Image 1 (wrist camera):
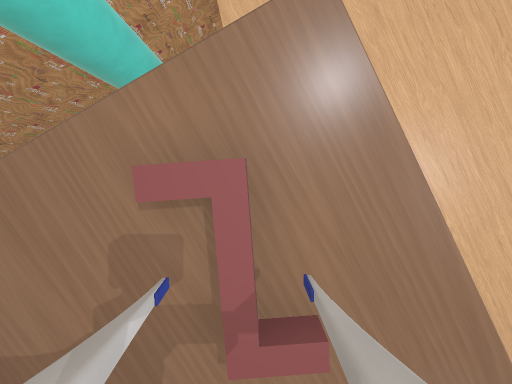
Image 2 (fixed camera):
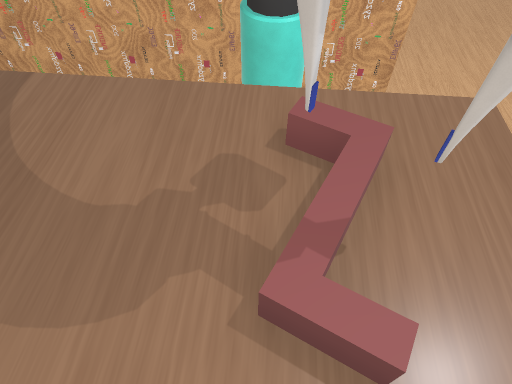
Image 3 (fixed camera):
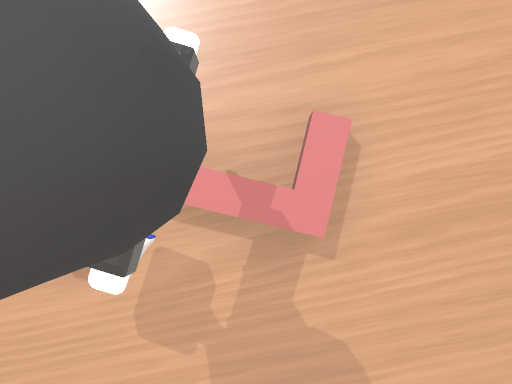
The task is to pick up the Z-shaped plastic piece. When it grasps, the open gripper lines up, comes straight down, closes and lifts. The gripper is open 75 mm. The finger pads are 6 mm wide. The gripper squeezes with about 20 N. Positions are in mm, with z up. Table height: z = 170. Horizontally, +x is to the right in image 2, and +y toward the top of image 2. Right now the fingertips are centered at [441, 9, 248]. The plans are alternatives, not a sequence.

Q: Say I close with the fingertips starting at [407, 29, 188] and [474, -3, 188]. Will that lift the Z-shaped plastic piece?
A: Yes.

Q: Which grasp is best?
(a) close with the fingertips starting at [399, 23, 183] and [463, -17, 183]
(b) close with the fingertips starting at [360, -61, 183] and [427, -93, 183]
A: (a)

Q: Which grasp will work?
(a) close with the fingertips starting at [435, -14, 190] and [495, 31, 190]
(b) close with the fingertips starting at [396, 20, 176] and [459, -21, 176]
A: (b)

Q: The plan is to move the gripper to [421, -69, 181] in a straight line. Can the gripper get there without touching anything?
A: No

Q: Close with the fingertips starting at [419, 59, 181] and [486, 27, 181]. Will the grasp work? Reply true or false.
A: true

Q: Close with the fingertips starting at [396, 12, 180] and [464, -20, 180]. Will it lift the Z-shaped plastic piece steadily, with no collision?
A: Yes
